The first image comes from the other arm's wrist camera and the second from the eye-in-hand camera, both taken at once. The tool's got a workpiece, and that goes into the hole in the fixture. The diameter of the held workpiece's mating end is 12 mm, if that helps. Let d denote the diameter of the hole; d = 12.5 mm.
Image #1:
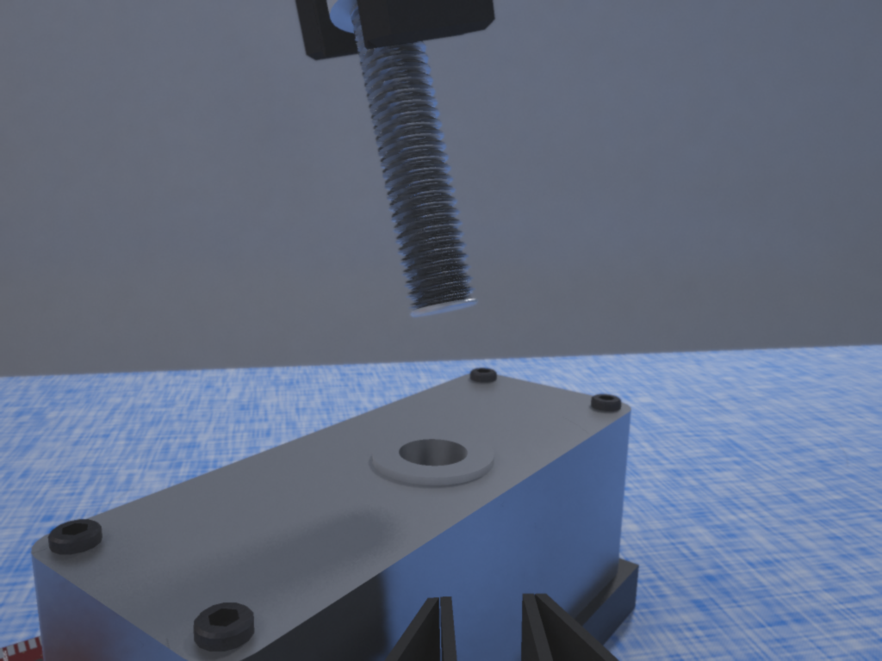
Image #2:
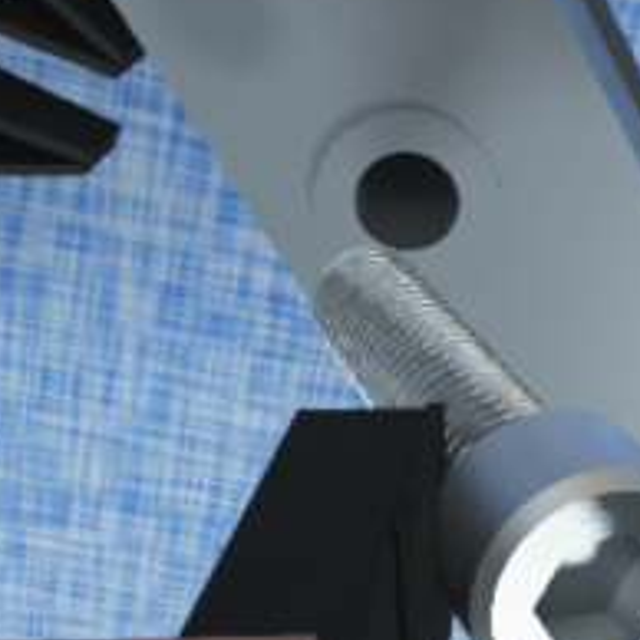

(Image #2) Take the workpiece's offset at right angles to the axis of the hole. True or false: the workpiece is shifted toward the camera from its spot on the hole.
False
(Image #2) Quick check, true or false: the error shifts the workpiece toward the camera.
False
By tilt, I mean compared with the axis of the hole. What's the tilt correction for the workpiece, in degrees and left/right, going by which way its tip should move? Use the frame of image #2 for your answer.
18° right
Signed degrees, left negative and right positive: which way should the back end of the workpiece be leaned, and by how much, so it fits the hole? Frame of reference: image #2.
-18°
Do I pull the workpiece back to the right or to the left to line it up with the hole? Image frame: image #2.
right
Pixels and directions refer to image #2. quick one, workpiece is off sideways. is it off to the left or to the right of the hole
to the left
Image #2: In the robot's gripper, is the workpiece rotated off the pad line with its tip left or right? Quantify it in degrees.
left, 21°
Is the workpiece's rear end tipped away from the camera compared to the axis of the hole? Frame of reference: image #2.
no
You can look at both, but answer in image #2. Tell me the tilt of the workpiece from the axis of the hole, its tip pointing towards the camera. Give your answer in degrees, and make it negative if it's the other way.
-8
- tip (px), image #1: (444, 310)
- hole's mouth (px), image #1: (433, 451)
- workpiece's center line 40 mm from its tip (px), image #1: (398, 81)
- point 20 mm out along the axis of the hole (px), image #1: (435, 344)
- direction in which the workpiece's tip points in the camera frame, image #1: [0.20, 0.98, -0.03]
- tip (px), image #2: (365, 298)
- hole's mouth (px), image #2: (406, 202)
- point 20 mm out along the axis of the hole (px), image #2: (398, 271)
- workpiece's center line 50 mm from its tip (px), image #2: (533, 508)
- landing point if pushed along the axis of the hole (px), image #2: (380, 203)
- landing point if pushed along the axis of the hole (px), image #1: (441, 457)
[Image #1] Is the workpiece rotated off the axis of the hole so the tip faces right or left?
right
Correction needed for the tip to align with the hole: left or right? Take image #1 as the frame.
left
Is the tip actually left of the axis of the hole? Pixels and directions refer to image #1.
no
